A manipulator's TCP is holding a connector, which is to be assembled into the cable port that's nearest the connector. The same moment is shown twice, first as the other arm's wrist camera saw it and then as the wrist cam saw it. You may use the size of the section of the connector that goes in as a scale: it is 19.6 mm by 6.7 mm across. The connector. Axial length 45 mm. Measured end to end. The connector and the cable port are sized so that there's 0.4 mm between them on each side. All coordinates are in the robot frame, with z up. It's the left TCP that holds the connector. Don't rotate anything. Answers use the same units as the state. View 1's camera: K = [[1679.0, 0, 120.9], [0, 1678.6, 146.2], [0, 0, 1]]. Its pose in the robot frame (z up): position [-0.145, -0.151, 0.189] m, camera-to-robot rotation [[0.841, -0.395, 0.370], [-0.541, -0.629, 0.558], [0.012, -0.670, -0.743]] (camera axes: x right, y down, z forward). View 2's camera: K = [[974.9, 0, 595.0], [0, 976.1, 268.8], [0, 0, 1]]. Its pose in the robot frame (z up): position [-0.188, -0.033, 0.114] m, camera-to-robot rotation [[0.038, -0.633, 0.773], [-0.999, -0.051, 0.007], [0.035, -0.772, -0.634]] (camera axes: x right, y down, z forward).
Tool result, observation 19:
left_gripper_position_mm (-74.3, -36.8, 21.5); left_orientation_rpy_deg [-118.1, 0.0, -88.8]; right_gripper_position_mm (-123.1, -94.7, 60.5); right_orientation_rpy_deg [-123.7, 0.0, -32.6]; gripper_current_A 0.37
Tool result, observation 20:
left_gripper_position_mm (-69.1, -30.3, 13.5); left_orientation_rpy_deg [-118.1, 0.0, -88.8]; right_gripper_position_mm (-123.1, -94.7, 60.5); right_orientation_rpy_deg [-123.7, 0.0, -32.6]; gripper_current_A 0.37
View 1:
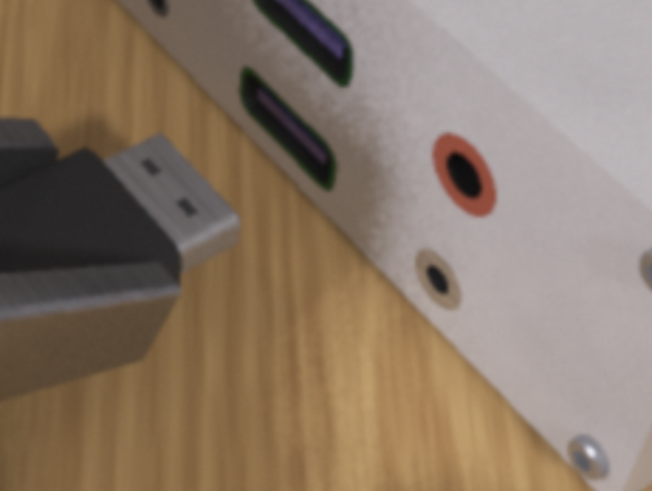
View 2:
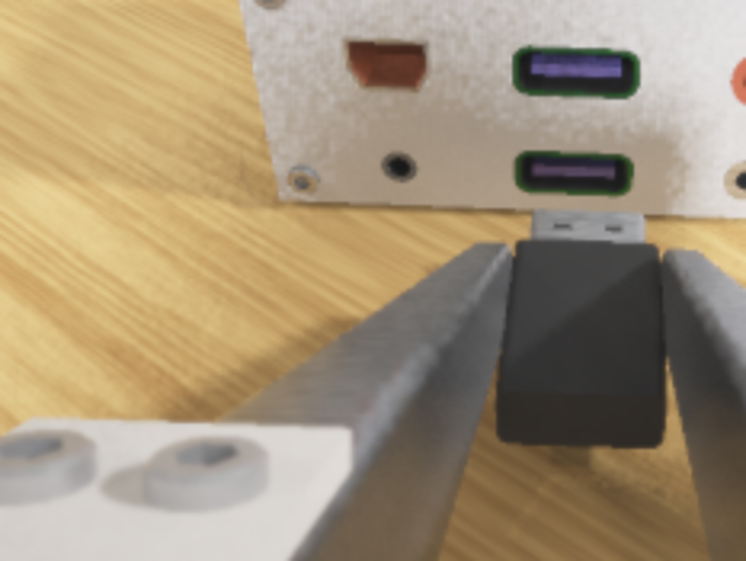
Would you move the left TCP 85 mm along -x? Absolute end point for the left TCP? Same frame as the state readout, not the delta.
(-154.1, -30.3, 13.5)
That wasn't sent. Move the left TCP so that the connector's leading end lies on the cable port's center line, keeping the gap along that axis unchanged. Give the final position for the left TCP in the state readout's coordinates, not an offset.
(-69.2, -27.2, 12.0)
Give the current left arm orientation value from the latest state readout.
[-118.1, 0.0, -88.8]
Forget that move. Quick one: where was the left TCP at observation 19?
(-74.3, -36.8, 21.5)
